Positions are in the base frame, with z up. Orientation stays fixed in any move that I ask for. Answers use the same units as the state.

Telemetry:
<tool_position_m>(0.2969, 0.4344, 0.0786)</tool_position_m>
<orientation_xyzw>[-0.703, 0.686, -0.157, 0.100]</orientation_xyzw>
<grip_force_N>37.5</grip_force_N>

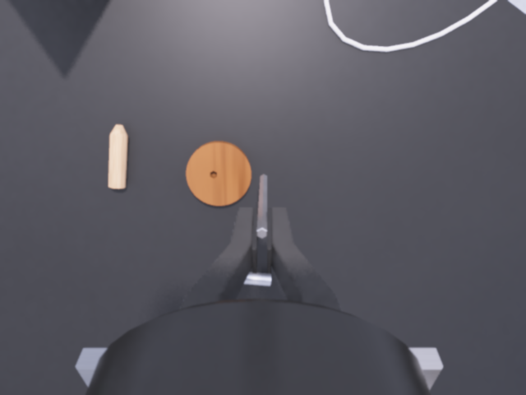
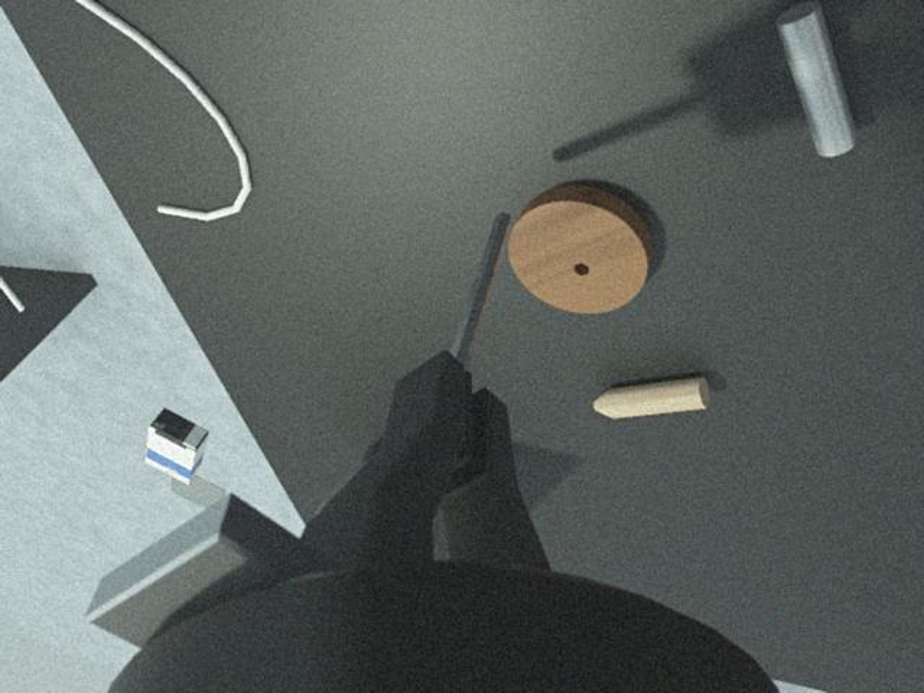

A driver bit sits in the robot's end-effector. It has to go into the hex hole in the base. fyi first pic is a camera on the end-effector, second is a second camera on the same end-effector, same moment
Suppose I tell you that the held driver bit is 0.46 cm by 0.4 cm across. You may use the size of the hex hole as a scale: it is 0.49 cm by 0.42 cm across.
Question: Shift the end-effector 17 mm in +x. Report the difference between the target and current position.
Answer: (0.0170, 0.0000, 0.0000)
